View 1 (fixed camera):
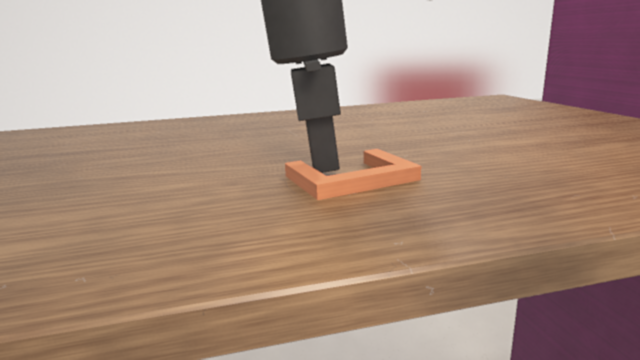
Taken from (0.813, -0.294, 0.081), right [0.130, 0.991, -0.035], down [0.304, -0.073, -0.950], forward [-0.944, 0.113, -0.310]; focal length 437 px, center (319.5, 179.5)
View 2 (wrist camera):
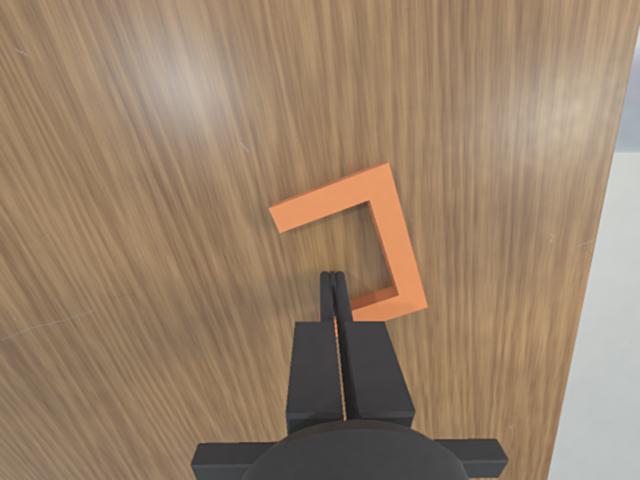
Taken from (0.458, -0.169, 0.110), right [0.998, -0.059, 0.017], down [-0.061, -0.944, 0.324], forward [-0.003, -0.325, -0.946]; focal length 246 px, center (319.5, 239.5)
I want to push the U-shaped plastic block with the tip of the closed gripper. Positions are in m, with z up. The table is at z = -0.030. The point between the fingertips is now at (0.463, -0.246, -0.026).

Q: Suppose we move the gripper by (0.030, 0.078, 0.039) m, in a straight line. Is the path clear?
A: Yes.

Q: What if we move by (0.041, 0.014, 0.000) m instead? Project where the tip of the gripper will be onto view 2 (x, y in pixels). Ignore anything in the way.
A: (398, 261)
